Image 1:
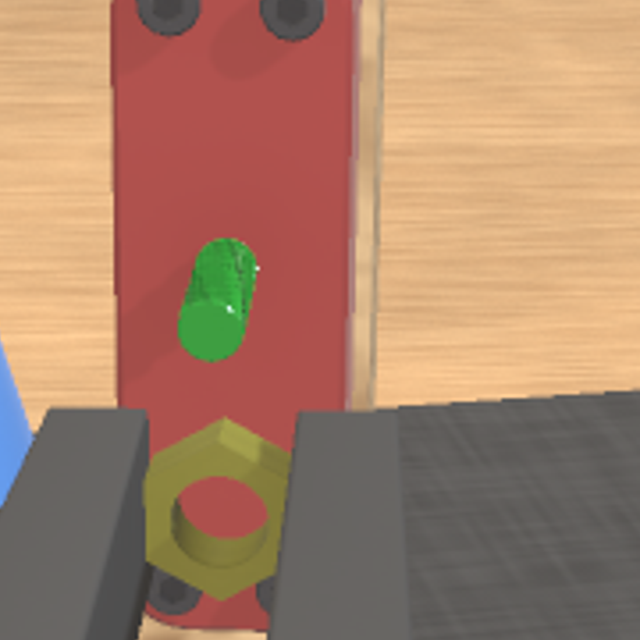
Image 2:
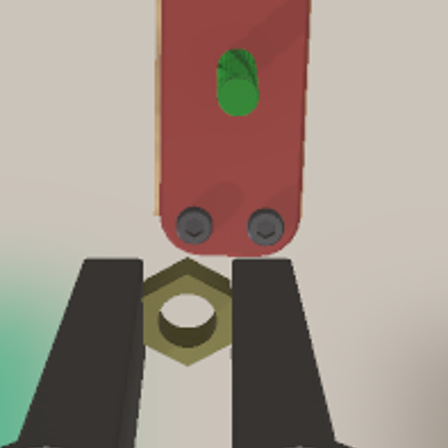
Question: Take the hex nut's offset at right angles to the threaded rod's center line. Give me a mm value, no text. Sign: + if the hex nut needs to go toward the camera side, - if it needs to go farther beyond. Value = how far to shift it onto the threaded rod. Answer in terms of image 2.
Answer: 9.0
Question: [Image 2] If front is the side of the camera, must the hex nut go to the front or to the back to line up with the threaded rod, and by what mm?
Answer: To the front, 9.0 mm.
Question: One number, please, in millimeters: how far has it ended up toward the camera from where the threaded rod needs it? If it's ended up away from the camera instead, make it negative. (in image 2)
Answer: -9.0 mm
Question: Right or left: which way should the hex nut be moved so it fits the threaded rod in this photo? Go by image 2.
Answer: right
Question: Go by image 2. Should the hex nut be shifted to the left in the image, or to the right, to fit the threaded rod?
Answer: It should be shifted to the right.
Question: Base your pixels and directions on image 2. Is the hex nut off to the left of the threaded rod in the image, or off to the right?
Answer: It's off to the left.
